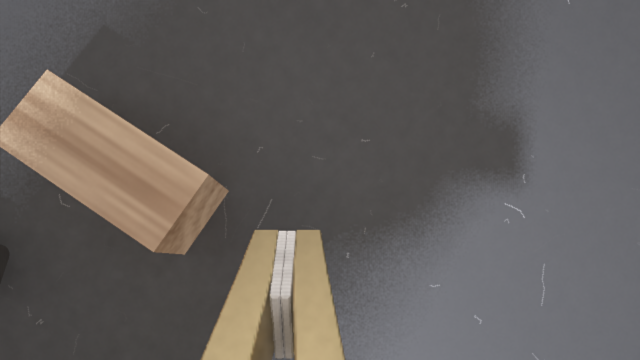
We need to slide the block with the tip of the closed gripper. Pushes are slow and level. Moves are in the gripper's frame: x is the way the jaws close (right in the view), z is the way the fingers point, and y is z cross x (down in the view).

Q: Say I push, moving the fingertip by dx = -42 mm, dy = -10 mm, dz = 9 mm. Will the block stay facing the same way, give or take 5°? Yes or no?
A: No

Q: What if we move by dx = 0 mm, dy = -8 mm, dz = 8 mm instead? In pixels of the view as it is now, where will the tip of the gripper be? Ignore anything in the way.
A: [289, 223]

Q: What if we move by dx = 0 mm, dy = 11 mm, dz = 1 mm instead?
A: [290, 286]
